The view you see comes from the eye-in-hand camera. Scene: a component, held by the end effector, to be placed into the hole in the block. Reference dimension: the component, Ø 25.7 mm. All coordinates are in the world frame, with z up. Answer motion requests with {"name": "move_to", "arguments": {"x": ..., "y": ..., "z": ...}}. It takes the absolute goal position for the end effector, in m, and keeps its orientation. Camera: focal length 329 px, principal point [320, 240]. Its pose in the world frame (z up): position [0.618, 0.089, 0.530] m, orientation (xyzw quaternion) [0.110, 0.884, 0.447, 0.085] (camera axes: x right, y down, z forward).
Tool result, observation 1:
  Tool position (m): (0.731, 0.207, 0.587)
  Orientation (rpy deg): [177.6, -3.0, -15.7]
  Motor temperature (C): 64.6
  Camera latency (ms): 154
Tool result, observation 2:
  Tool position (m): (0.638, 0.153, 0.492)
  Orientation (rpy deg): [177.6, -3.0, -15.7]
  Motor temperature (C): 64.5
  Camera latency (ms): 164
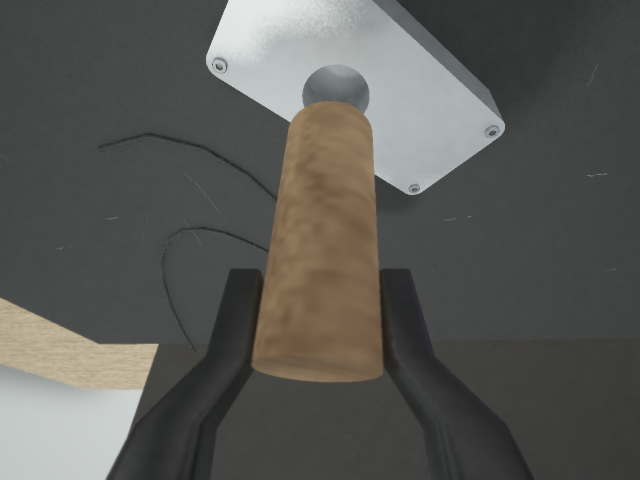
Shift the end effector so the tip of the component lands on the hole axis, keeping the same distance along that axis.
{"name": "move_to", "arguments": {"x": 0.640, "y": 0.165, "z": 0.492}}
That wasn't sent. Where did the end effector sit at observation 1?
(0.731, 0.207, 0.587)
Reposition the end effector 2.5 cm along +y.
{"name": "move_to", "arguments": {"x": 0.638, "y": 0.178, "z": 0.492}}
